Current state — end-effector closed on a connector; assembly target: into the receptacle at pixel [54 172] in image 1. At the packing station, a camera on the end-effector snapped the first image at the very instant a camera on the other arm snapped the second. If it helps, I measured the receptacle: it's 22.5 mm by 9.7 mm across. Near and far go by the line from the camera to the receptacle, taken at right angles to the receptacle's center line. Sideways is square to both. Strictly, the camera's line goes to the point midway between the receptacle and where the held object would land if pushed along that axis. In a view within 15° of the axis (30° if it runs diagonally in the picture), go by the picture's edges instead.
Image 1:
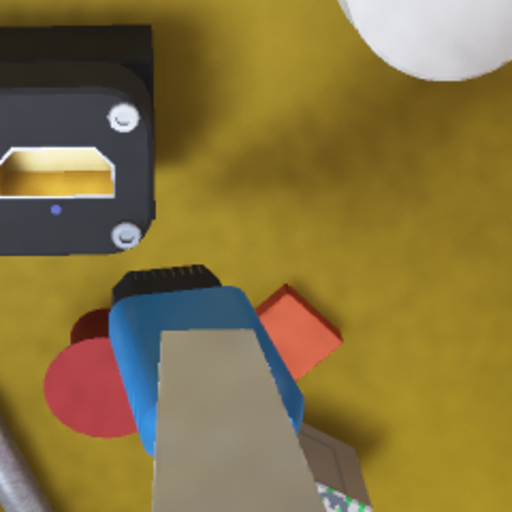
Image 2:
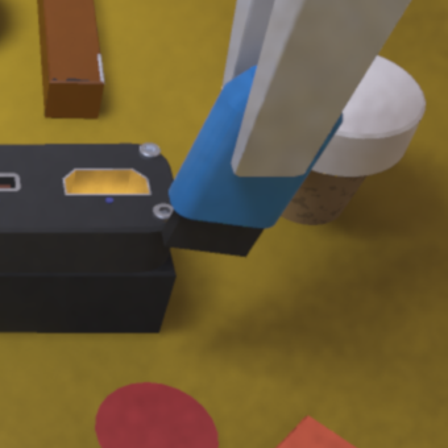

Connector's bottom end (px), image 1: [165, 286]
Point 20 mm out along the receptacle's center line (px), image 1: [46, 217]
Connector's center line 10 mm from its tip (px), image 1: [176, 311]
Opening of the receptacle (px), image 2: [105, 181]
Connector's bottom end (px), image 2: [201, 240]
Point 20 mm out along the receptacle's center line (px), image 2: [116, 126]
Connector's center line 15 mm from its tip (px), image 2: [225, 199]
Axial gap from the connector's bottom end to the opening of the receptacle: 2.1 mm
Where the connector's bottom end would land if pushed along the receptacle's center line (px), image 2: [200, 245]
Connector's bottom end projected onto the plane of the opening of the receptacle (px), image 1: [165, 281]

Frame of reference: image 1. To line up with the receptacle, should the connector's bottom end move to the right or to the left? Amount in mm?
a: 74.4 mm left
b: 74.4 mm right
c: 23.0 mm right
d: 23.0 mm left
d

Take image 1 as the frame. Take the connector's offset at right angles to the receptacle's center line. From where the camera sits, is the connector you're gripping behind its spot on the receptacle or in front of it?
Behind

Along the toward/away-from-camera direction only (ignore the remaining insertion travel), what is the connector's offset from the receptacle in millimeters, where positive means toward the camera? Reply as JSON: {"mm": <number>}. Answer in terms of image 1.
{"mm": -22.9}

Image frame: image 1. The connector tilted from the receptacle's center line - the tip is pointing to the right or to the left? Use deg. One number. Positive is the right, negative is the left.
-10
